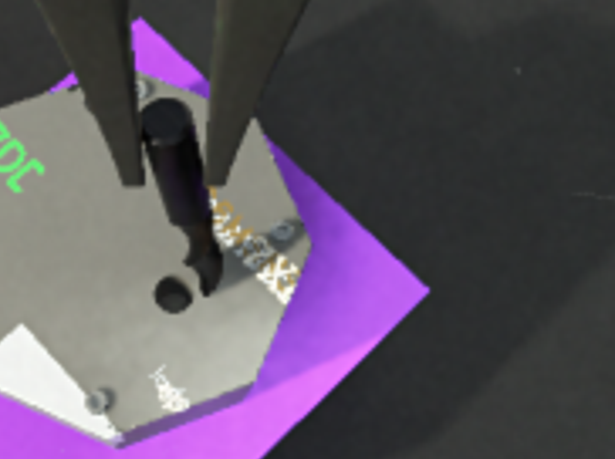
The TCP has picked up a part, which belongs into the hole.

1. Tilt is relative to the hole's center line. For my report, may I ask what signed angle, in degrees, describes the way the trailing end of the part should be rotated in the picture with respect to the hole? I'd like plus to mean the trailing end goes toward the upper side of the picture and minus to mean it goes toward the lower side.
-5°

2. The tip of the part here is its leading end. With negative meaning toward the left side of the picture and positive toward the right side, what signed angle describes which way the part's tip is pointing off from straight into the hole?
+7°

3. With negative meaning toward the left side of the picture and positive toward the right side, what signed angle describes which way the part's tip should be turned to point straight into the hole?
-7°

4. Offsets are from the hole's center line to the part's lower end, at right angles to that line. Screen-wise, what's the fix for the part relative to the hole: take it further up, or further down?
Take it further down on the screen.

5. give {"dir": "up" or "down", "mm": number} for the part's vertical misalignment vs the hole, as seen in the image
{"dir": "up", "mm": 3}

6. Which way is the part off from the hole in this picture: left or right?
right

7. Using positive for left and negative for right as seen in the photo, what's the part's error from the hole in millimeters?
-8 mm

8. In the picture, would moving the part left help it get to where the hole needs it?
Yes
